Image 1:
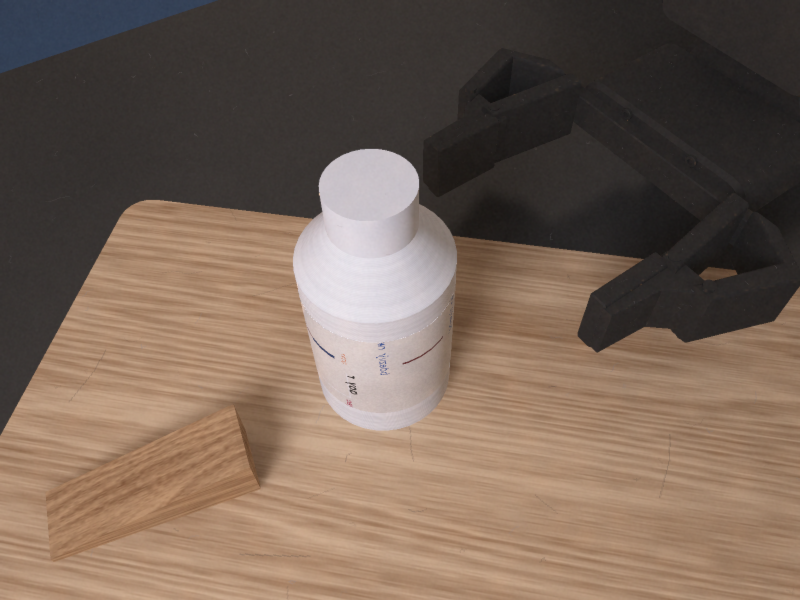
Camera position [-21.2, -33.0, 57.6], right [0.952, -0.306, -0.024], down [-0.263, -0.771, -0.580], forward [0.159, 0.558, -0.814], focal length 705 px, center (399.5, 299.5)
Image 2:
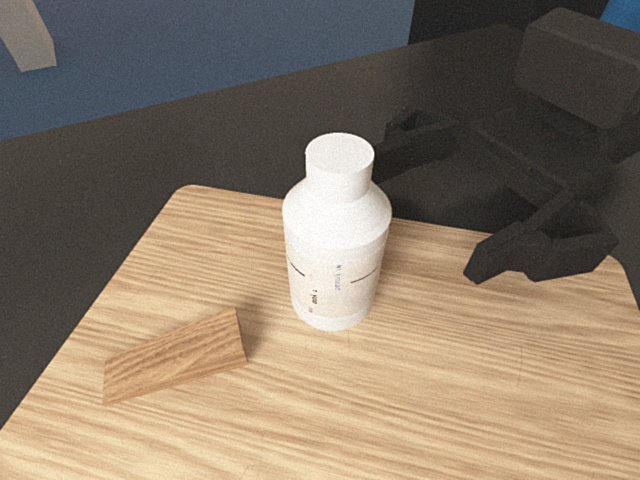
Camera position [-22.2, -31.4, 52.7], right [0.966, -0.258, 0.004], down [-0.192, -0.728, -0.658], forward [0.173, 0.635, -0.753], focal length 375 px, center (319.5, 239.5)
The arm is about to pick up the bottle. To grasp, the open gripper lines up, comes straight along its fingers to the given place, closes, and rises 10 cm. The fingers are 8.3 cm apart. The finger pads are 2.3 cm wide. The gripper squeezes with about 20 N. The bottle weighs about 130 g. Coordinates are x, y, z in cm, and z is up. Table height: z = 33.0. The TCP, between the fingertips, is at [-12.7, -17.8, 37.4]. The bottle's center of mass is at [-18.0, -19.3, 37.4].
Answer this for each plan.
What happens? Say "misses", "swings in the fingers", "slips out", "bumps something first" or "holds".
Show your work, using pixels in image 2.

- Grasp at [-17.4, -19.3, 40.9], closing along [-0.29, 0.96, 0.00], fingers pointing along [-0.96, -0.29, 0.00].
Open fingertips: [305, 150] and [409, 255]
Their height above the table: 7.9 cm
Way in: clear.
The fingers overlap it by 2.0 cm from their tips.
Width at the pads: 4.9 cm
Once gripped, the pads press on it about 15° from head-on.
Weight: about 130 g
Center of mass: [334, 247]
The pads can hold that.
Answer: holds
